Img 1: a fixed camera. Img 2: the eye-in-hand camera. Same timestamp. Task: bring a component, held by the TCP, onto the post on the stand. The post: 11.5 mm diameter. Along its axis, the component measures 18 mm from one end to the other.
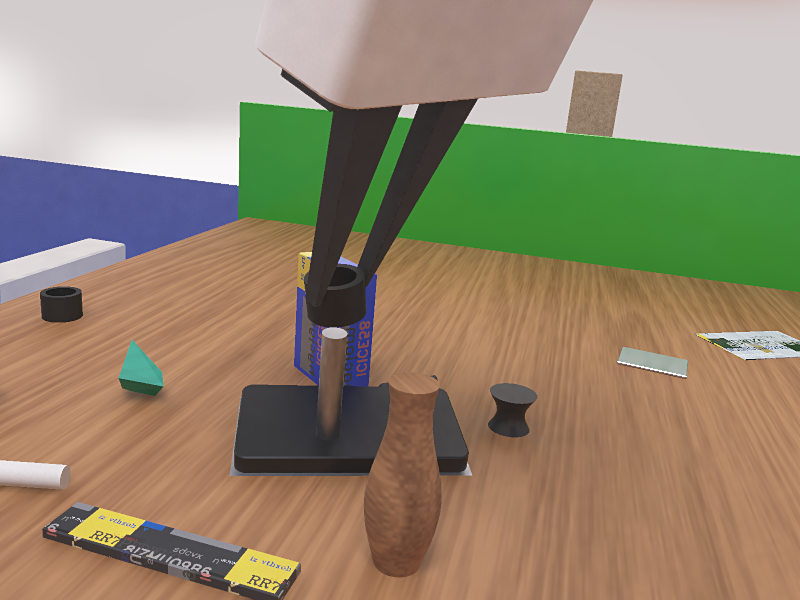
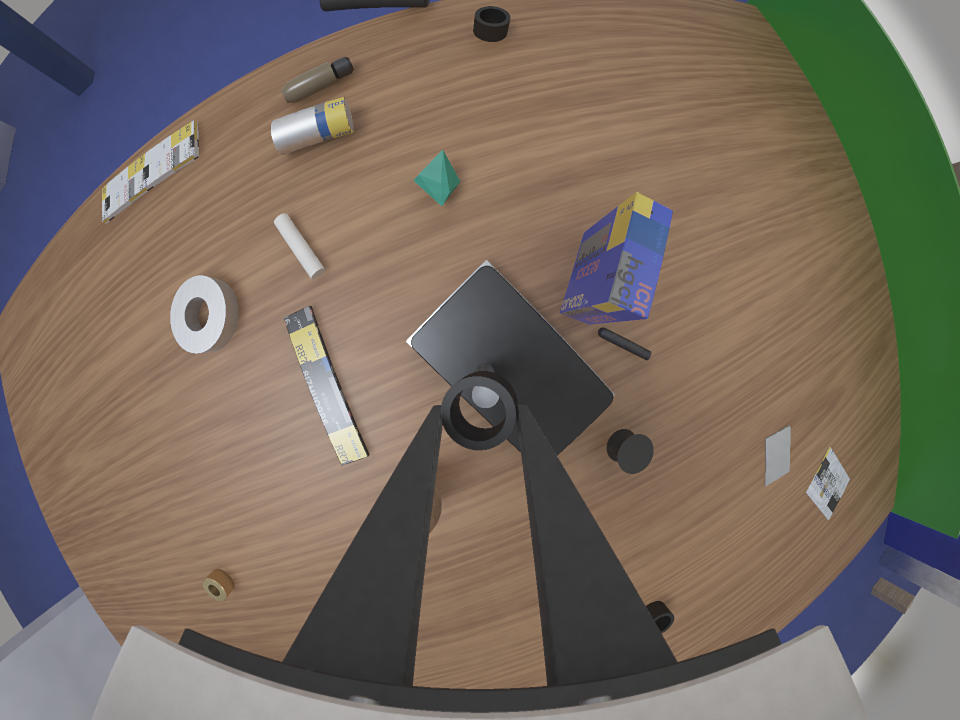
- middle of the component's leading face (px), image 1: (337, 313)
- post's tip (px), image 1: (334, 333)
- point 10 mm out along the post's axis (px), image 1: (336, 313)
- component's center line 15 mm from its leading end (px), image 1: (334, 282)
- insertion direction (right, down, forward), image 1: [-0.10, 0.91, 0.40]
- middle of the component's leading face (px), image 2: (484, 404)
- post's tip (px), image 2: (485, 395)
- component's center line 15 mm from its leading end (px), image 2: (478, 412)
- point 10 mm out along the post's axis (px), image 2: (485, 400)
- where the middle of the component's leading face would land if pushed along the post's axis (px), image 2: (483, 397)
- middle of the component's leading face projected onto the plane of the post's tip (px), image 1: (335, 334)

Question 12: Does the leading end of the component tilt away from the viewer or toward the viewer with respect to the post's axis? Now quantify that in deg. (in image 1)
away, 4°

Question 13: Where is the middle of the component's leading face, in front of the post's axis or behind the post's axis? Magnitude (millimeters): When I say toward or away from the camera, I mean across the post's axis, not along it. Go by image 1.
in front, 1.3 mm

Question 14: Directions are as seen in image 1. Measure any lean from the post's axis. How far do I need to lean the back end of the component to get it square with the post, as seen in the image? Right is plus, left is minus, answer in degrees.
7°

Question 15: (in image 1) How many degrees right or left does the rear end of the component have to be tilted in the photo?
7° right.
